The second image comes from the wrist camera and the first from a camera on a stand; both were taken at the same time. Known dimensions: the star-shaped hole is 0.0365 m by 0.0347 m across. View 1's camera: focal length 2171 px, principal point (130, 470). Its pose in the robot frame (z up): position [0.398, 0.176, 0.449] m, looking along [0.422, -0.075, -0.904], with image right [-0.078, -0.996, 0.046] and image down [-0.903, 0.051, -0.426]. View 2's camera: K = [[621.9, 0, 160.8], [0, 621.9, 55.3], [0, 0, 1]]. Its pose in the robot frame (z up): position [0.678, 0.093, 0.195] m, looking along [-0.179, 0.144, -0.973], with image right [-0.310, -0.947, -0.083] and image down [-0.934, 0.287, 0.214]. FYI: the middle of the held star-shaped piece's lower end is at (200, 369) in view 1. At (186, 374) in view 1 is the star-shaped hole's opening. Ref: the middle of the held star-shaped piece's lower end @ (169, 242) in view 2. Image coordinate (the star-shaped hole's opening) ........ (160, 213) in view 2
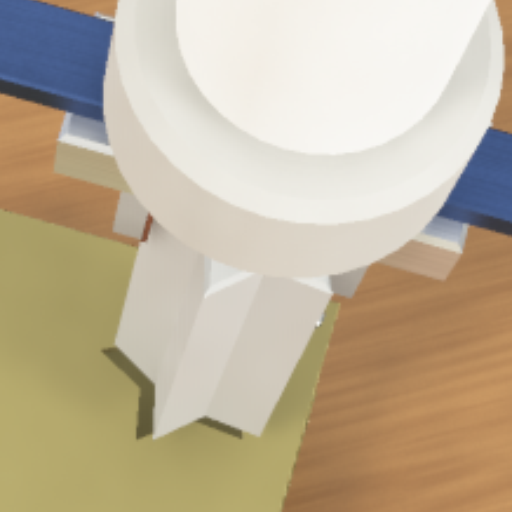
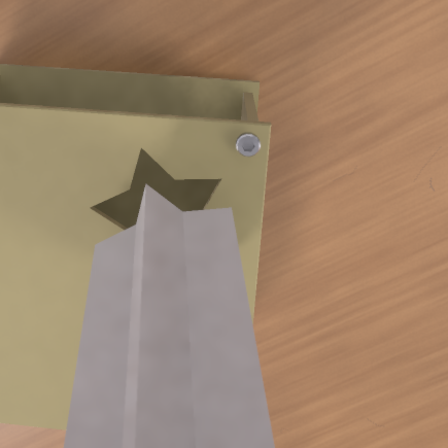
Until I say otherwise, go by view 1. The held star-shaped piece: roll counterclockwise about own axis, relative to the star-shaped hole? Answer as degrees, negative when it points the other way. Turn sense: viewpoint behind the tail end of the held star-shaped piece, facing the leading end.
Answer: +2

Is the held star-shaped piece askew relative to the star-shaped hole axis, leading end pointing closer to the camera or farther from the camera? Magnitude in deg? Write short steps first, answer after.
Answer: Leading end at (200, 369)
50 mm back along its center line: (233, 284)
If it were straight, that would be at (221, 244)
The difference has a component of 35.8 px closer to the camera
At about 4.64 px/mm, that's 35.8 / 4.64 = 7.7 mm
Its tail end leans asin(7.7 / 50) = 9° that way, so its leading end points farther from the camera
Answer: 9° farther

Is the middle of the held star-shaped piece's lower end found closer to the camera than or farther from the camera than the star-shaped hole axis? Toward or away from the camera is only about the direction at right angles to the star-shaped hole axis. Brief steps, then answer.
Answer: View 1: leading end at (200, 369), star-shaped hole at (186, 374)
View 2: leading end at (169, 242), star-shaped hole at (160, 213)
Let g be the gap along the axis, d the offset away from view 1's camera, and s the offset to the right in view 1
s ≈ 2.8 mm
In view 1 it looks 1.3 mm out along the axis: 0.47 g + 0.88 d - 0.01 s = 1.3
In view 2 it looks 6.4 mm out along the axis: 0.45 g - 0.86 d - 0.23 s = 6.4
Solving: g = 9.2 mm, d = -3.4 mm
Answer: Closer

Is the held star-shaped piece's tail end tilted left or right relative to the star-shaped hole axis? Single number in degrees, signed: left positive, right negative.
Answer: -4
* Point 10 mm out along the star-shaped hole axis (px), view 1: (190, 351)
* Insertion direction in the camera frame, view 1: [-0.05, 0.43, 0.90]
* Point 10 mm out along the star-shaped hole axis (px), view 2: (157, 232)
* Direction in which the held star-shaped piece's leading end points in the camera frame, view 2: [0.00, -0.36, 0.93]
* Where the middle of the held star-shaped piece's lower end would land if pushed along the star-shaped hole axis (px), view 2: (171, 224)
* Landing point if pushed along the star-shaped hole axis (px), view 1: (197, 390)

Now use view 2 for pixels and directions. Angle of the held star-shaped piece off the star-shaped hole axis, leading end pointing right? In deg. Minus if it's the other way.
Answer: -6

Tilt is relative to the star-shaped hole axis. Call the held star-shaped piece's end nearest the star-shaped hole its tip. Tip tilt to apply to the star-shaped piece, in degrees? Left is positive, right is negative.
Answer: -6°
